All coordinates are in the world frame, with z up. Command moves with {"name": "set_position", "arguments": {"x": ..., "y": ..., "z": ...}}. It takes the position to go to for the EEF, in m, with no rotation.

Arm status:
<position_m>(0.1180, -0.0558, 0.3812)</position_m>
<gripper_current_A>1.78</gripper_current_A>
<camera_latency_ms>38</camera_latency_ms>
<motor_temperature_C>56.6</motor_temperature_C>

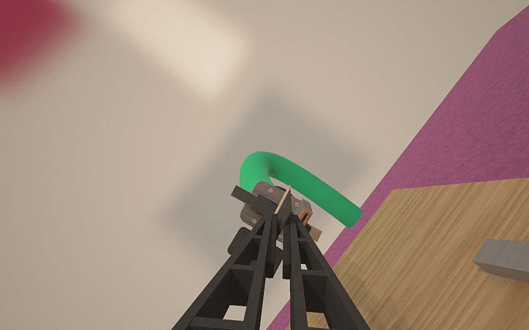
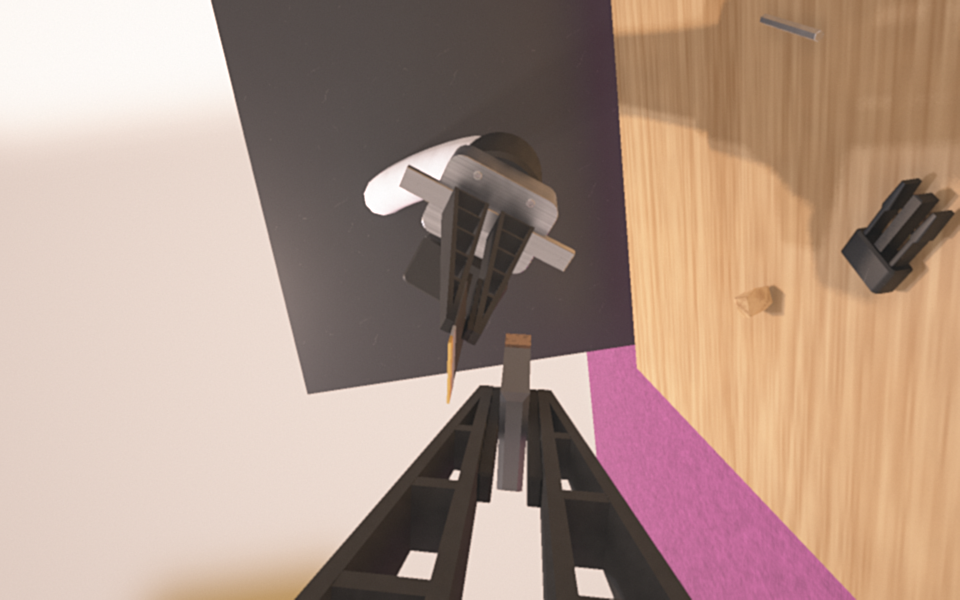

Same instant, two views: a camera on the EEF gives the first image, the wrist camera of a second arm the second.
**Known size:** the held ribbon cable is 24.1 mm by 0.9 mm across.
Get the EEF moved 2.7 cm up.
{"name": "set_position", "arguments": {"x": 0.1180, "y": -0.0558, "z": 0.4082}}
